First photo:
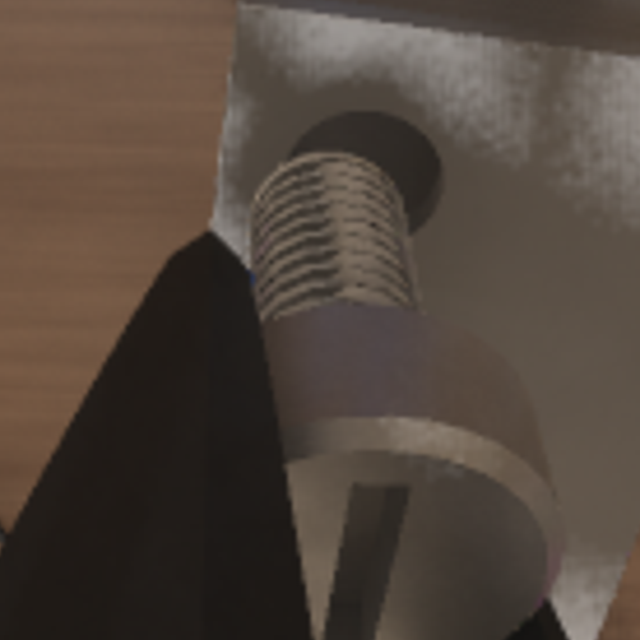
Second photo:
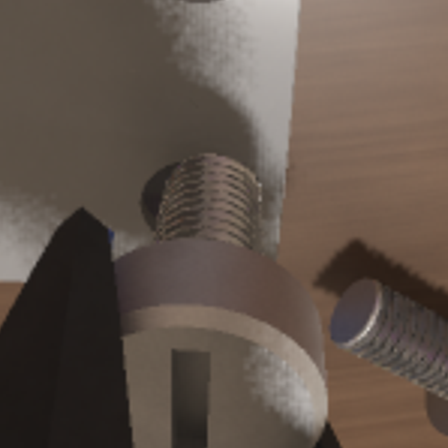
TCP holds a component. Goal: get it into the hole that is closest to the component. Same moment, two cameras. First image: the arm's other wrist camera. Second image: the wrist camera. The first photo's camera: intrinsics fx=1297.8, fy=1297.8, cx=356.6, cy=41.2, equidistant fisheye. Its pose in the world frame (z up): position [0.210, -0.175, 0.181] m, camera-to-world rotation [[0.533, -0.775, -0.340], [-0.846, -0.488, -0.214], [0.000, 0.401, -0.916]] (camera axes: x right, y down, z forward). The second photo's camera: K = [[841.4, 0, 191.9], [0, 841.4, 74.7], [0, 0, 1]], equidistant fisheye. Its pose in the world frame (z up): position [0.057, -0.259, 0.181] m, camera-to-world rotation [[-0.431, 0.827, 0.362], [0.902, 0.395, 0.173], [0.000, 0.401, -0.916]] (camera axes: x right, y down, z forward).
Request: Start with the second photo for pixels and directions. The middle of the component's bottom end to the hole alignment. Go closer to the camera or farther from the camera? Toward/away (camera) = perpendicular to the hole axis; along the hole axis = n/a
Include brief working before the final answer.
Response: The second photo: leading end at (212,195), hole at (190,204)
The first photo: leading end at (326,213), hole at (363,181)
Let g be the gap along the axis, d the offset away from the second photo's camera, and s the offset to the right in the second photo
s ≈ 4.4 mm
In the second photo it looks -1.8 mm out along the axis: 0.54 g + 0.84 d - 0.02 s = -1.8
In the first photo it looks 3.9 mm out along the axis: 0.5 g - 0.86 d - 0.09 s = 3.9
Solving: g = 2.4 mm, d = -3.6 mm
Answer: farther
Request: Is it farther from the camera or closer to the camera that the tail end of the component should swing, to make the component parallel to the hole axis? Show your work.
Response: If it were straight, the component would be seen about 32° from end-on
It's seen about 31° from end-on
Its tail end leans 32 - 31 = 1° closer to the camera, so its leading end points farther from the camera
Answer: farther
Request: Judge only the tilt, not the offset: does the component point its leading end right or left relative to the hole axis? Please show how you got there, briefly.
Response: Leading end at (212,195)
50 mm back along its center line: (195,364)
If it were straight, that would be at (219,370)
The difference has a component of 23.9 px left
At about 6.75 px/mm, that's 23.9 / 6.75 = 3.5 mm
Its tail end leans asin(3.5 / 50) = 4° that way, so its leading end points right
Answer: right
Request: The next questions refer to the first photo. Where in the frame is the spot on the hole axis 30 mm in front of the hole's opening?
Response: (365,319)
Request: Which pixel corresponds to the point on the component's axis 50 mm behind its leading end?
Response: (351,492)
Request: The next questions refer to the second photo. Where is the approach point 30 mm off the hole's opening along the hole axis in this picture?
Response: (190,297)
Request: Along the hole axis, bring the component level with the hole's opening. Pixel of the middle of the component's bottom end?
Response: (212,189)
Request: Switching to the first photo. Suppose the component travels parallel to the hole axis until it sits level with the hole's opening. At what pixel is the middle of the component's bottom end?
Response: (326,203)
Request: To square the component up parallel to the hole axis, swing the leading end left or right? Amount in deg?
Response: right, 4°
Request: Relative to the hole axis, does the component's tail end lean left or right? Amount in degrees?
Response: right, 4°
